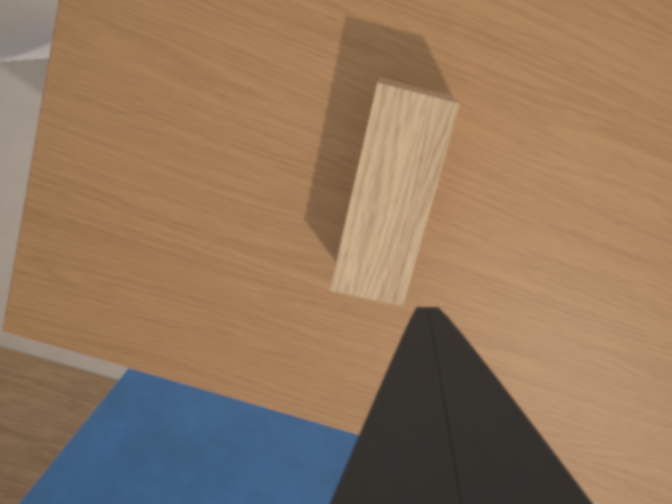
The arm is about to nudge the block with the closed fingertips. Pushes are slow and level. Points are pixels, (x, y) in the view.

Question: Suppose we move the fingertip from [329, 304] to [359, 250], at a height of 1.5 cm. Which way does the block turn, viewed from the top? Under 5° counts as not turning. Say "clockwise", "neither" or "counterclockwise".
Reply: neither

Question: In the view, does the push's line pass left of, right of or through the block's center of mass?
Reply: Through it

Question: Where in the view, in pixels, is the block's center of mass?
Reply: [391, 192]

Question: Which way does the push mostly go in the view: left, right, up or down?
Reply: up
